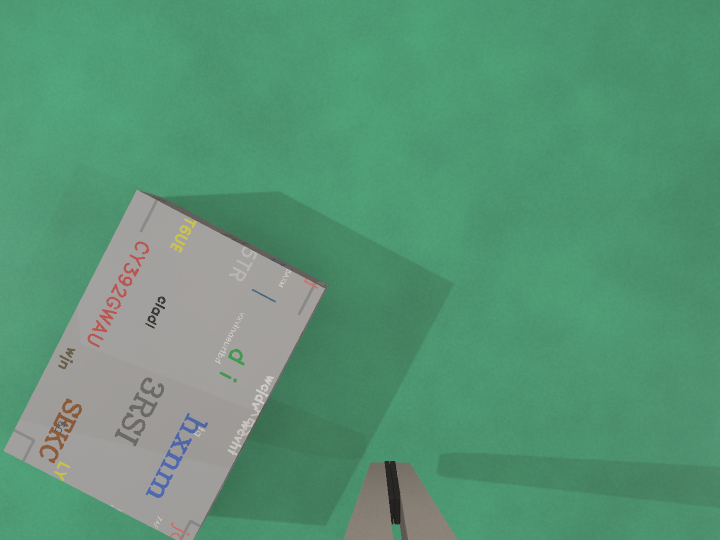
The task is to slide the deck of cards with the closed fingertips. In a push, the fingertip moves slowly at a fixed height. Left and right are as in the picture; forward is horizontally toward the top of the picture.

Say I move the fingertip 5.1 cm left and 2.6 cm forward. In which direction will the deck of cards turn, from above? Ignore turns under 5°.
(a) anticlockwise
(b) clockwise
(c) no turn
c
